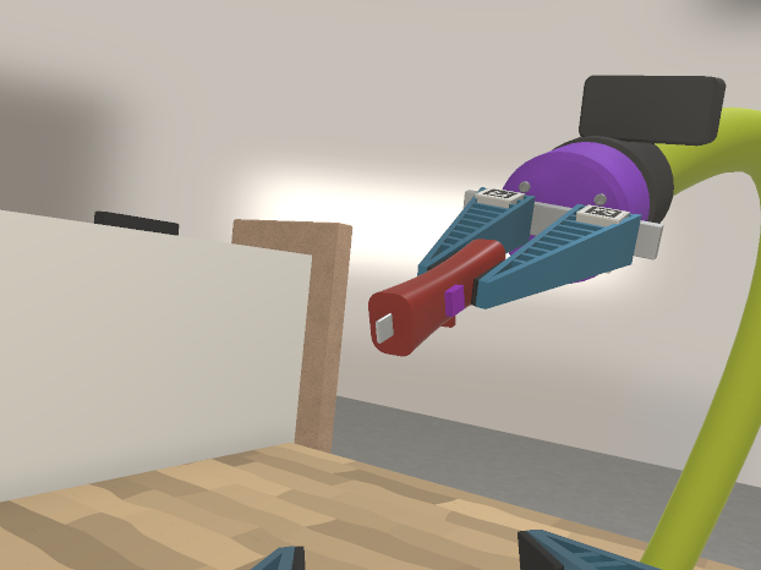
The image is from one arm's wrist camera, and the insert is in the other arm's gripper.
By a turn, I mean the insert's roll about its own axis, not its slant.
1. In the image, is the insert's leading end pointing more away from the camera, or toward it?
Toward
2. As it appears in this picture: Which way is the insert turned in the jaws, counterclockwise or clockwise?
Counterclockwise
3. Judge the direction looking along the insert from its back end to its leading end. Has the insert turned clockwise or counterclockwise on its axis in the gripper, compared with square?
Clockwise
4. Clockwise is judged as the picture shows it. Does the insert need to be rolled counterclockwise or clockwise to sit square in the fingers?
Clockwise
